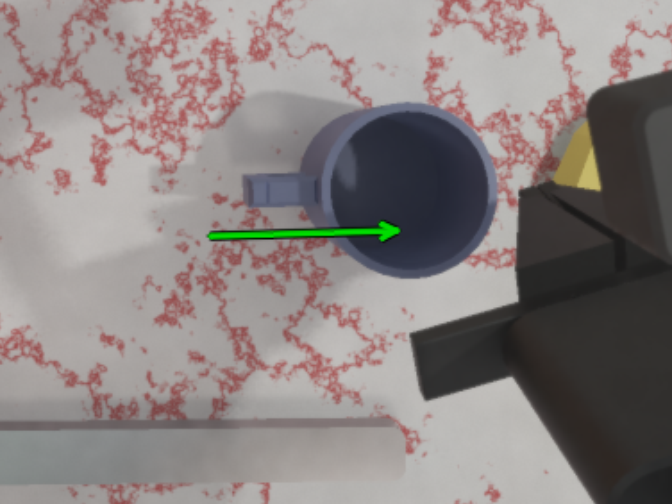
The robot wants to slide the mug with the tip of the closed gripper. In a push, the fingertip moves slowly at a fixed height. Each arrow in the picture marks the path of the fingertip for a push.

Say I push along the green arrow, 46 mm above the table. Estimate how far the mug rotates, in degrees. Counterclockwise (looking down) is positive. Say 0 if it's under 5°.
39
